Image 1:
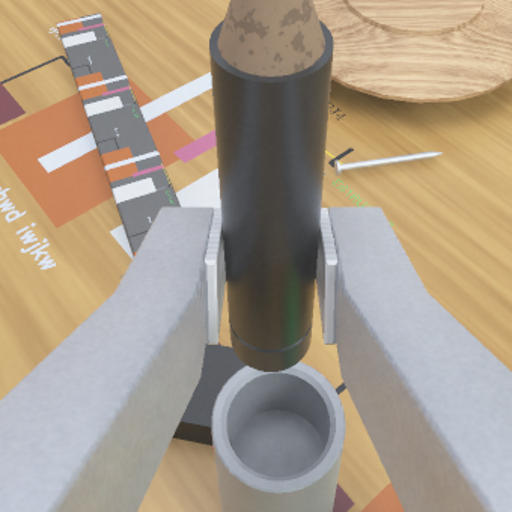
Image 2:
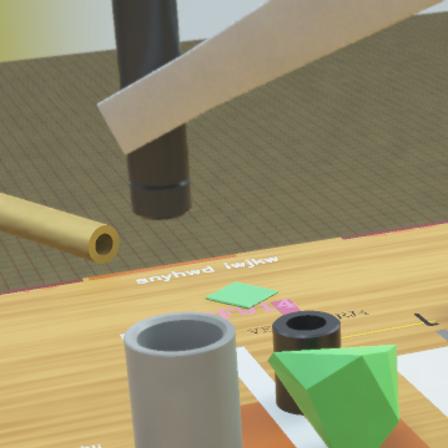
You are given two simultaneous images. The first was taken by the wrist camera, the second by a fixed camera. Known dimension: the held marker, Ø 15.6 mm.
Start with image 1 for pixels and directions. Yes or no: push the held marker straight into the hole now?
Yes. It's lined up and straight, so slide it straight in.
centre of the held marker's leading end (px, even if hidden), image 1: [270, 336]
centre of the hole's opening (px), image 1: [278, 419]
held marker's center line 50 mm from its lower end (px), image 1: [271, 157]
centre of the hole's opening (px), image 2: [179, 332]
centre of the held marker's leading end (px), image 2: [162, 211]
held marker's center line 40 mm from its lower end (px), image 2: [148, 53]
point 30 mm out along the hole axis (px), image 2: [170, 225]
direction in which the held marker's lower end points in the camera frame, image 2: [0.04, 0.89, 0.46]
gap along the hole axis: 34.1 mm
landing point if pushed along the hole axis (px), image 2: [172, 334]
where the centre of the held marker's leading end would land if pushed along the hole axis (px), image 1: [270, 414]

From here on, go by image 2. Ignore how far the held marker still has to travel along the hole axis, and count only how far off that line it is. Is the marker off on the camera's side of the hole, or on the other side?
the camera's side
